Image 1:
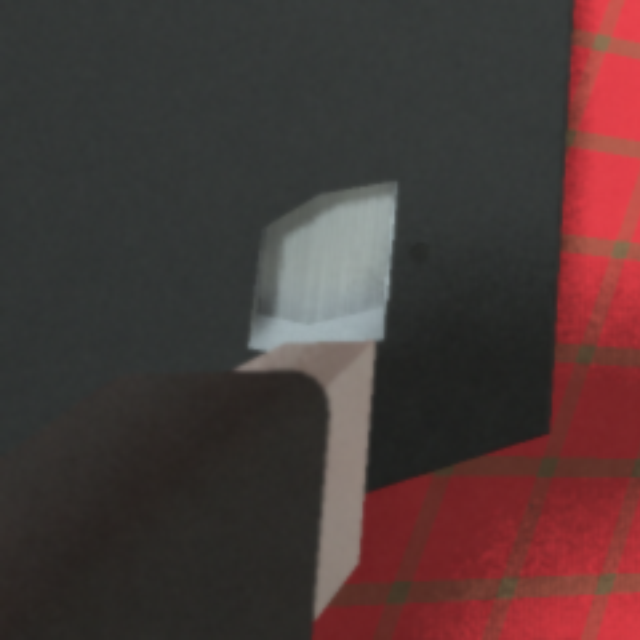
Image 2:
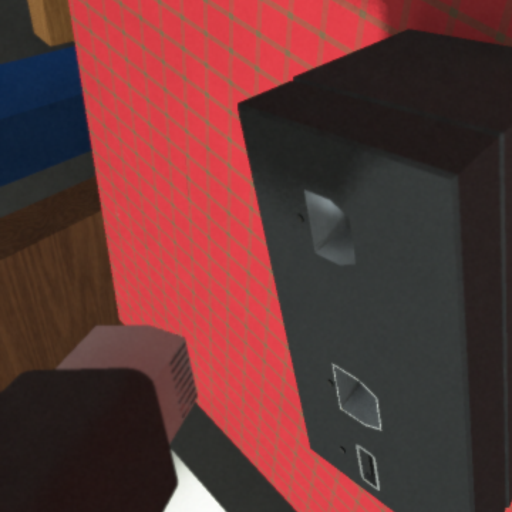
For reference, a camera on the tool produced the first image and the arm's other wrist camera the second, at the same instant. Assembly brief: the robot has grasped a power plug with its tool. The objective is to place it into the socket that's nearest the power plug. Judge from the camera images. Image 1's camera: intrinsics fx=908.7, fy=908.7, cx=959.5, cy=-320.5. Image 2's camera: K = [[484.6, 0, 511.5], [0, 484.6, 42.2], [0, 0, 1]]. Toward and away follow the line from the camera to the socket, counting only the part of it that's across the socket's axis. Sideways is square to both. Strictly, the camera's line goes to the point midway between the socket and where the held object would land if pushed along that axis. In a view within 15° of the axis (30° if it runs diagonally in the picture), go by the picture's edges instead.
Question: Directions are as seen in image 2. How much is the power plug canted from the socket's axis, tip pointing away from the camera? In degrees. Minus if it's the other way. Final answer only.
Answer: 25
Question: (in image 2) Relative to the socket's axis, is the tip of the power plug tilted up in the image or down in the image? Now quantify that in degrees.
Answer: up, 18°
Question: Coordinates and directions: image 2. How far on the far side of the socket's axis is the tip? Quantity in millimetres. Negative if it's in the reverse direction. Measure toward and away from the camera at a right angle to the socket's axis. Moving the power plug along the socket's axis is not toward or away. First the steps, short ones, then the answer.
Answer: Image 2: tip at (151, 367), socket at (330, 231)
Image 1: tip at (292, 450), socket at (325, 272)
Let g be the gap along the axis, d the offset away from image 2's camera, and s the offset downward in image 2
s ≈ -0.6 mm
In image 2 it looks 29.6 mm out along the axis: 0.88 g + 0.48 d = 29.6
In image 1 it looks 12.1 mm out along the axis: 0.31 g - 0.68 d - 0.67 s = 12.1
Solving: g = 34.5 mm, d = -1.5 mm
So: -1.5
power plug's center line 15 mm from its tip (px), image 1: (130, 613)
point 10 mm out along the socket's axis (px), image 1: (320, 307)
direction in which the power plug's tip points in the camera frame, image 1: [-0.03, 0.14, 0.99]
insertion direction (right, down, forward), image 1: [-0.53, 0.18, 0.83]
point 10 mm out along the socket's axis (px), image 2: (289, 263)
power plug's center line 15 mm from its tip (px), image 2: (65, 482)
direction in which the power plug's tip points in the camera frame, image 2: [-0.03, -0.27, 0.96]
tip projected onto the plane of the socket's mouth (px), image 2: (332, 226)
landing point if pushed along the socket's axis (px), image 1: (315, 289)
